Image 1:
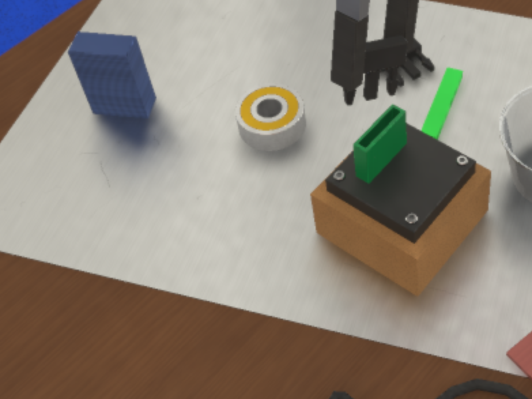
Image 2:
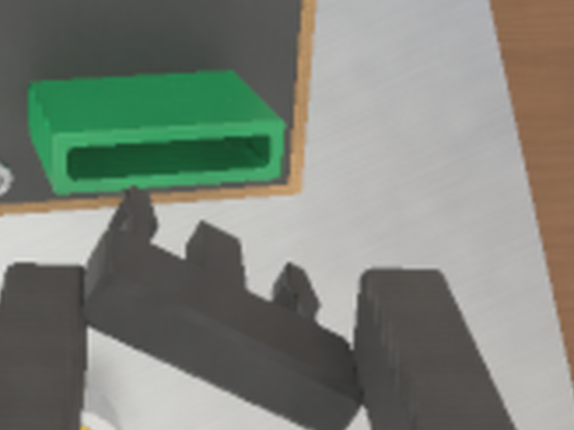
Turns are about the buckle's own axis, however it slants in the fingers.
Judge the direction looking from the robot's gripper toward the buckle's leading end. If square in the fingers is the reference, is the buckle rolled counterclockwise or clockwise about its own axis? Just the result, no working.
Clockwise

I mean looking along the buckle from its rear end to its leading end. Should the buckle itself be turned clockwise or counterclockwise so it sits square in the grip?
Counterclockwise
